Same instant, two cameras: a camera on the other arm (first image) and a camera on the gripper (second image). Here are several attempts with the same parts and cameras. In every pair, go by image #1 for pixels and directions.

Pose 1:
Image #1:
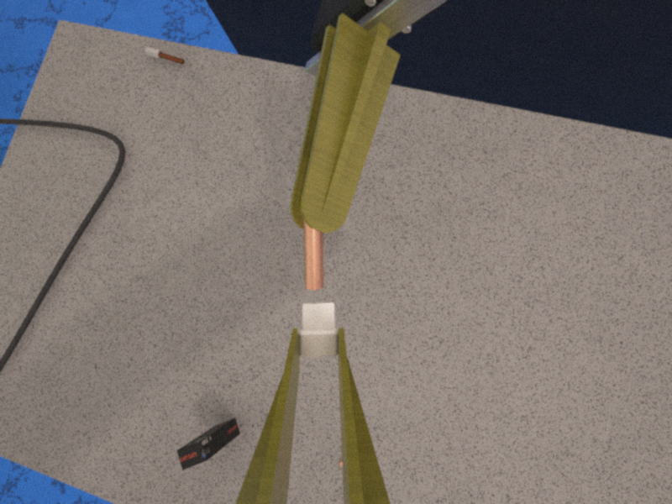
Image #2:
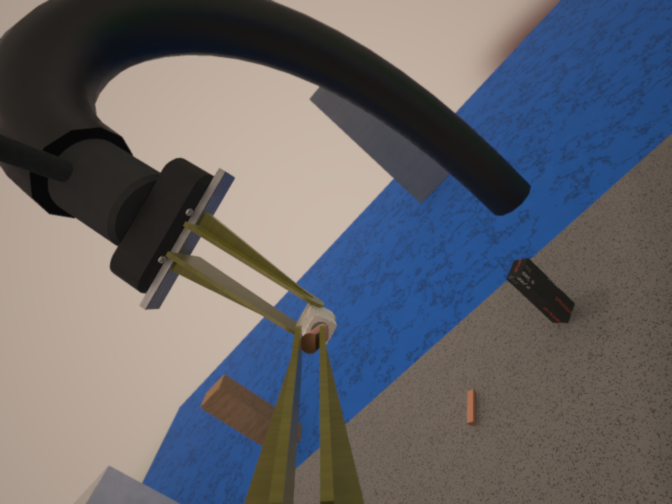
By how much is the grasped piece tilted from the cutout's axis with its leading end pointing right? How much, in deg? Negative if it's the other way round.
0

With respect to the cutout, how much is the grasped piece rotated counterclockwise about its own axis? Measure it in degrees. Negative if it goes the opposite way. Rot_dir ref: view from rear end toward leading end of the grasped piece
+30

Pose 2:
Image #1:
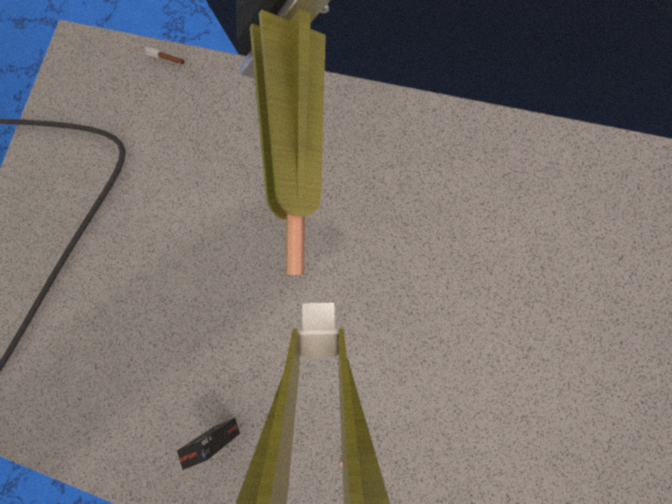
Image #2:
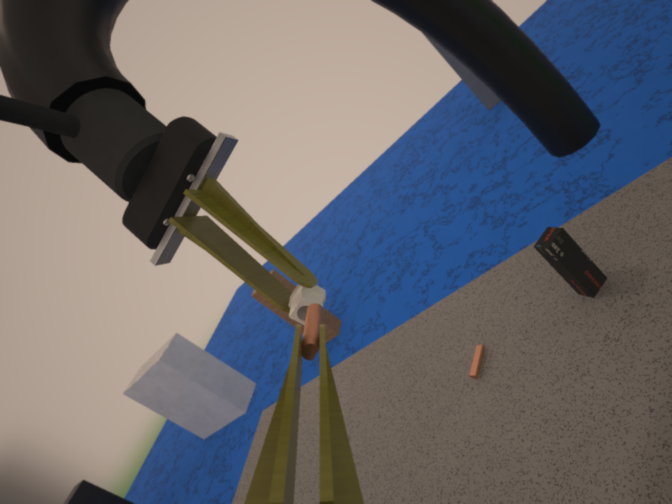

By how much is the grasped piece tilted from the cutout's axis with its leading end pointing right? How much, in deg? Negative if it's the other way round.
-1

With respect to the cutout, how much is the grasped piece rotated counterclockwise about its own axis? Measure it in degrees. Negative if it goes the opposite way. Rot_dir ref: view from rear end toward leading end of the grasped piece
+3

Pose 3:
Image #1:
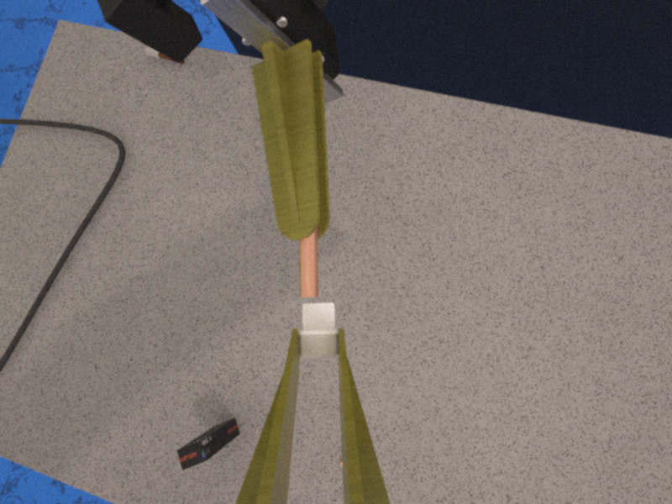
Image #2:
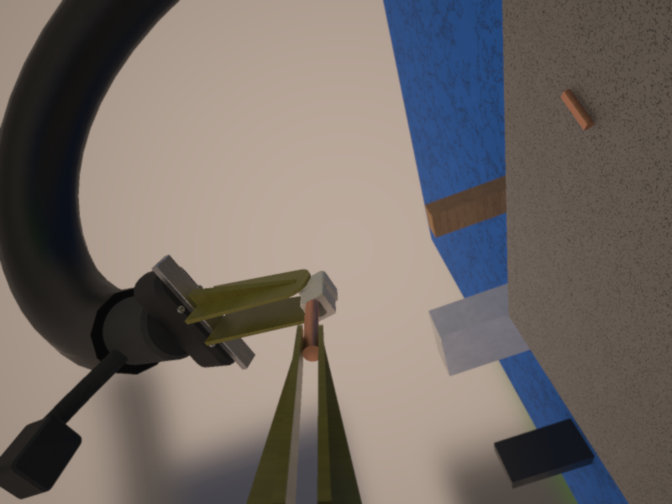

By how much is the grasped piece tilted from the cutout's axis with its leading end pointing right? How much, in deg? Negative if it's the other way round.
0

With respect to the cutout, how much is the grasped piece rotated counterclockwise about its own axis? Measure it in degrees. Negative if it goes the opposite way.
-31

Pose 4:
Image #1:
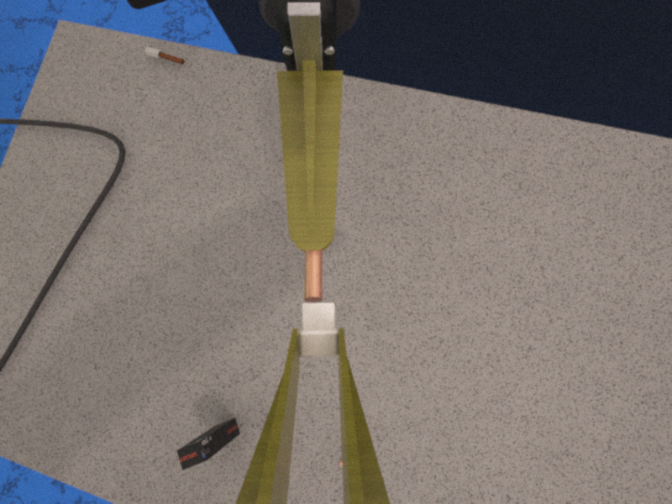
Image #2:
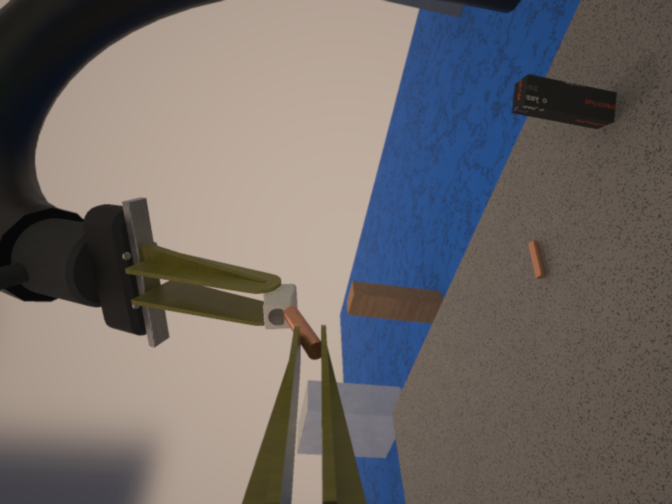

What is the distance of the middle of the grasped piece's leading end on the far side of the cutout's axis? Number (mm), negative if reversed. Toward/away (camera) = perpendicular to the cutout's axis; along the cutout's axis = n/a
+7

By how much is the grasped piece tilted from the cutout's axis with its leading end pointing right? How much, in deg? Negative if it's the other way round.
-1

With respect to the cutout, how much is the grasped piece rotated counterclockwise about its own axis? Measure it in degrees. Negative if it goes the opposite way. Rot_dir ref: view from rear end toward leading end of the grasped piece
0

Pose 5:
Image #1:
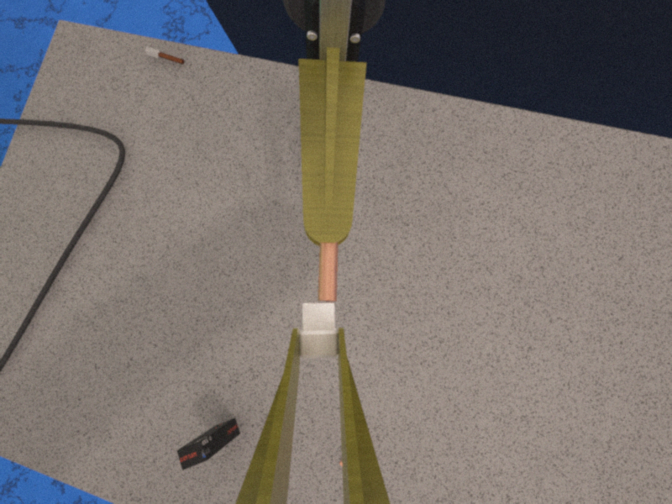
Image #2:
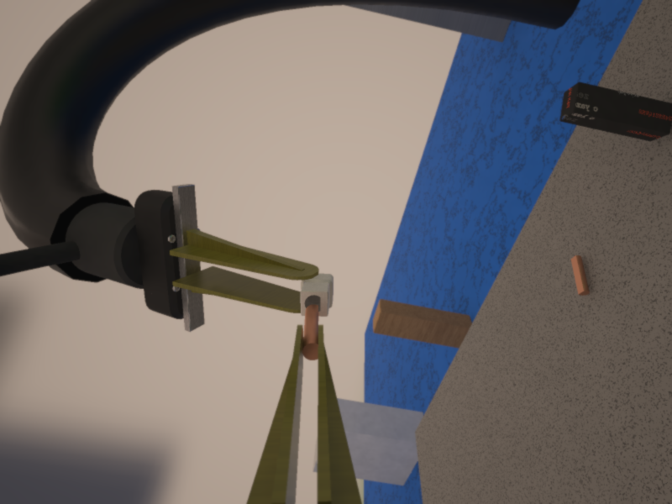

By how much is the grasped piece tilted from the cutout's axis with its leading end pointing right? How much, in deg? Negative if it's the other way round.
-3

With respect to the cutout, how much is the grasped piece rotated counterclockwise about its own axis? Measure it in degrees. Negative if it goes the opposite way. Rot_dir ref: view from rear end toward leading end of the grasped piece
0

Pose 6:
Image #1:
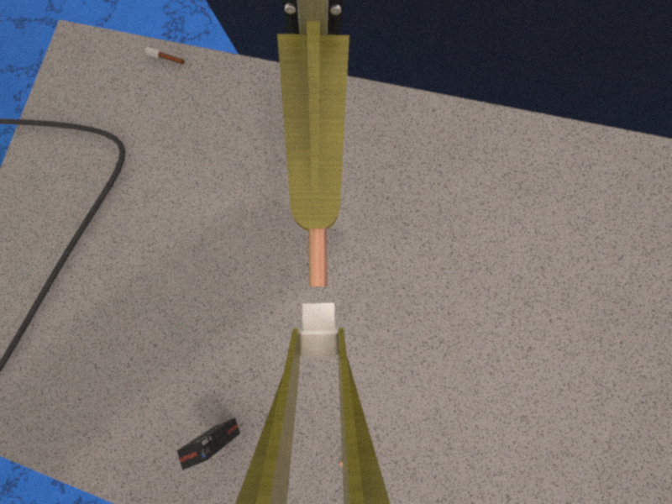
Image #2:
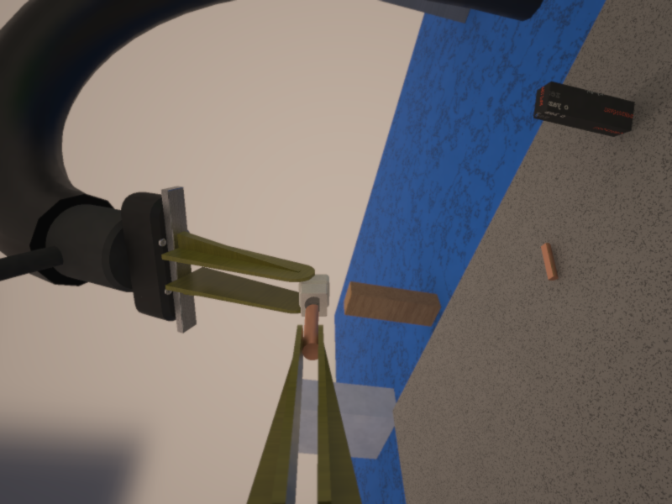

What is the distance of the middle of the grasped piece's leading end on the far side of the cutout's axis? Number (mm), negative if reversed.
0

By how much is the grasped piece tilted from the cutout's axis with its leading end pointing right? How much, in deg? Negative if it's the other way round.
0

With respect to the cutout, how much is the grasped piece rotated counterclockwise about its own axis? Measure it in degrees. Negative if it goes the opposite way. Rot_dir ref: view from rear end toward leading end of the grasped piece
0
